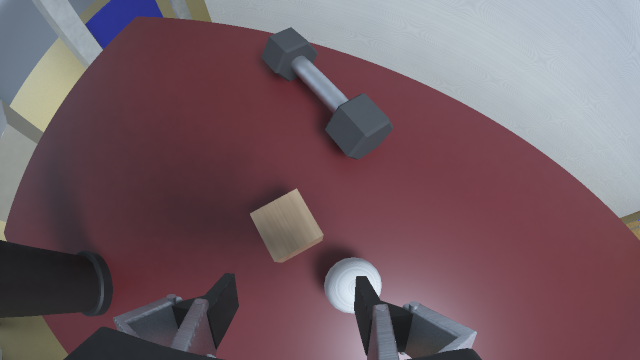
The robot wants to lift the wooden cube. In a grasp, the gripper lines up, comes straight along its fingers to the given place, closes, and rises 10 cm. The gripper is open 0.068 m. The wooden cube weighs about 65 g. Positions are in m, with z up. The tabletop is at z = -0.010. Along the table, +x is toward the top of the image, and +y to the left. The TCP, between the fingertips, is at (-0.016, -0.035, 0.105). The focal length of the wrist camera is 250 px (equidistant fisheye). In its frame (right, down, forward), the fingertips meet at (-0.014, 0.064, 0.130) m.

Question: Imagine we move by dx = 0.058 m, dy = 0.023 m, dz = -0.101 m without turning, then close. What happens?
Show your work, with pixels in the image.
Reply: Open fingertips: (247, 223) and (314, 224)
Their height above the table: 0.014 m
Way in: a finger hits the wooden cube at (314, 240).
Answer: A finger hits the wooden cube on the way in.
